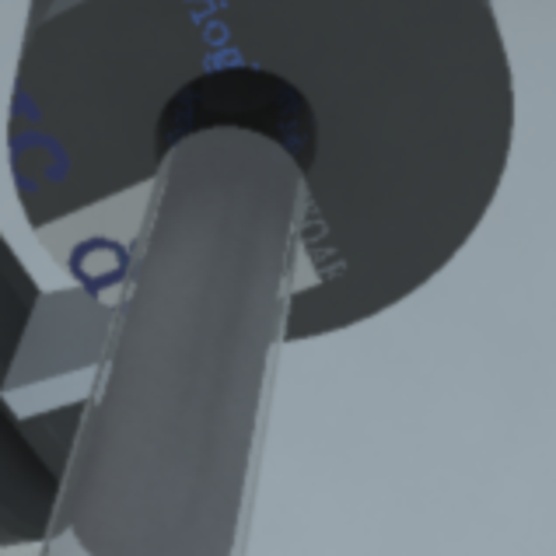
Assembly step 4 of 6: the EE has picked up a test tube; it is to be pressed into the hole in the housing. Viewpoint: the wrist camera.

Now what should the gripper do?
Tilt the test tube's tail end 8 degrees to the right, pivoting on its tip. Then slide it straight in.
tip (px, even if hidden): (230, 190)
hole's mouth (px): (235, 143)
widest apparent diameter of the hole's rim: 165 px
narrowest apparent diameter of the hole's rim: 144 px
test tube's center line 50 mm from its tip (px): (146, 543)
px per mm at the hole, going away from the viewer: 8.0
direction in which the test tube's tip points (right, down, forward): [0.21, -0.73, 0.65]
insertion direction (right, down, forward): [0.07, -0.74, 0.67]
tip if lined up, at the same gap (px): (236, 193)
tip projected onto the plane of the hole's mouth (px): (230, 140)
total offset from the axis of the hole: 0.7 mm
